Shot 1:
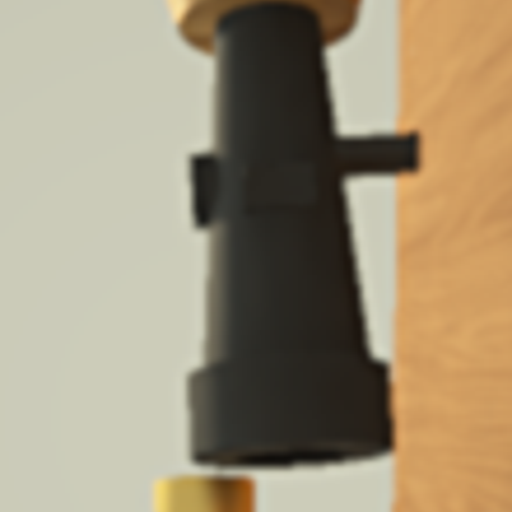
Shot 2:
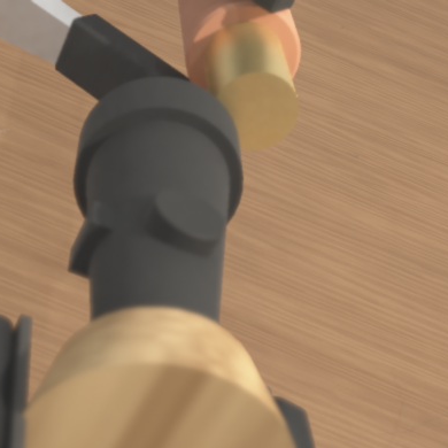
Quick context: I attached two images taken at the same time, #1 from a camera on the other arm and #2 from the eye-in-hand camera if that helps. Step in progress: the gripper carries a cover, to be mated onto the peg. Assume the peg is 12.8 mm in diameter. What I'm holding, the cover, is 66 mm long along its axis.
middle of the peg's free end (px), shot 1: (204, 481)
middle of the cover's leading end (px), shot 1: (293, 457)
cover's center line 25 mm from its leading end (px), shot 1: (281, 252)
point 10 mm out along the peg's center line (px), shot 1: (200, 404)
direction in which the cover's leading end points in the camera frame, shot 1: [0.05, 0.99, -0.15]
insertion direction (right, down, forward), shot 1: [0.05, 0.98, -0.20]
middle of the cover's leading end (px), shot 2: (158, 151)
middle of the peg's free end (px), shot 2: (255, 112)
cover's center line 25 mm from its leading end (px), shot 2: (156, 242)
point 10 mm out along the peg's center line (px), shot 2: (262, 145)
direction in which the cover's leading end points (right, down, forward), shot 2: [0.06, -0.62, 0.78]
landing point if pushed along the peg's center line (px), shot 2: (158, 149)
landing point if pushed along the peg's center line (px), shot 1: (293, 463)
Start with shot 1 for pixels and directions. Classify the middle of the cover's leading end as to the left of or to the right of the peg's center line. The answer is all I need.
right
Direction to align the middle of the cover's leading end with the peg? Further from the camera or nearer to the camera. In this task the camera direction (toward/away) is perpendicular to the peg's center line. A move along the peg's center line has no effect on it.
further
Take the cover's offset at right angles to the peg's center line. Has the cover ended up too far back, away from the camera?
No
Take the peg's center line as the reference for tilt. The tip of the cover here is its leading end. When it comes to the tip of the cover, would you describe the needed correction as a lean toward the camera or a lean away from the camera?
Toward
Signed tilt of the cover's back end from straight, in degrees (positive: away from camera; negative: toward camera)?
-3°
